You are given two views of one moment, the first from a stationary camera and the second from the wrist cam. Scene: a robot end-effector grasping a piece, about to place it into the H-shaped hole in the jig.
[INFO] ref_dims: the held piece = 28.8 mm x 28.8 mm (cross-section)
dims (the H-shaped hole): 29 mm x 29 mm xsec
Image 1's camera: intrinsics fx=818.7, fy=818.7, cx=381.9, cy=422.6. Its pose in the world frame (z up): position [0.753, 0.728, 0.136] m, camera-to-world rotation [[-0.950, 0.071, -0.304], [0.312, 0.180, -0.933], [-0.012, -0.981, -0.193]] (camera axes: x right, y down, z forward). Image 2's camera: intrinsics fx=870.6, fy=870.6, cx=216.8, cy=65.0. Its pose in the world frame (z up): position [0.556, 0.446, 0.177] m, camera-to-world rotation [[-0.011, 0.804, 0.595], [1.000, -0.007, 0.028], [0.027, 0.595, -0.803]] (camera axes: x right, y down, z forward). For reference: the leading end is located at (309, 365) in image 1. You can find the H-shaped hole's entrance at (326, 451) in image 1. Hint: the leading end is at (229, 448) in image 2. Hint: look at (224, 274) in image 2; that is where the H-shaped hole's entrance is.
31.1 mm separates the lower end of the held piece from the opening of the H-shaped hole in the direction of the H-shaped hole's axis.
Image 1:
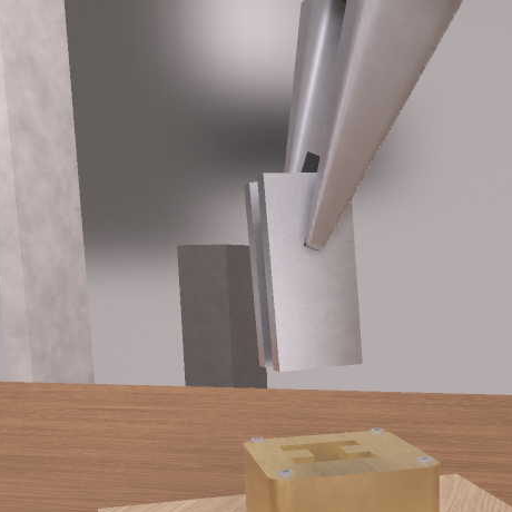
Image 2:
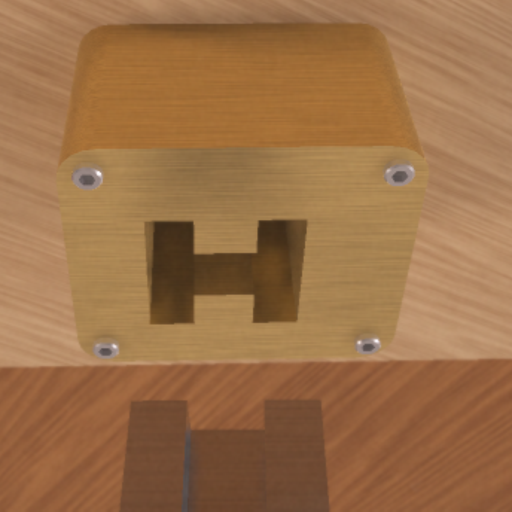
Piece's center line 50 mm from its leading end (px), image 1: (298, 217)
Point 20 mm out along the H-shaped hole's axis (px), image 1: (325, 395)
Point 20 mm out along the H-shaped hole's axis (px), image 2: (228, 368)
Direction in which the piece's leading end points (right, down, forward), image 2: [0.02, -0.62, 0.78]
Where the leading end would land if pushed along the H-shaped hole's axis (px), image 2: (223, 293)
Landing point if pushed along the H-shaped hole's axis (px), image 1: (312, 452)
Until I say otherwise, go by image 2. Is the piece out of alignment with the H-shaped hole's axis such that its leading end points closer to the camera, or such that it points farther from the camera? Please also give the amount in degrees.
Closer, 2°
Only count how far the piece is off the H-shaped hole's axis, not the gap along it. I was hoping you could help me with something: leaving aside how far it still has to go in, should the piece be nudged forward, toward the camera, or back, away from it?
forward
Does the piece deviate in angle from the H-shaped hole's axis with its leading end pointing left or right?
Right
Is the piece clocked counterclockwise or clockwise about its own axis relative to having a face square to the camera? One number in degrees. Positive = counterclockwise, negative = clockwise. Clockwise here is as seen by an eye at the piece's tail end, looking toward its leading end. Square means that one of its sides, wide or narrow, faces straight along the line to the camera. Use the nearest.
3
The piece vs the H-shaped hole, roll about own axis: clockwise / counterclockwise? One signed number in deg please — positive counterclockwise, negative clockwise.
3
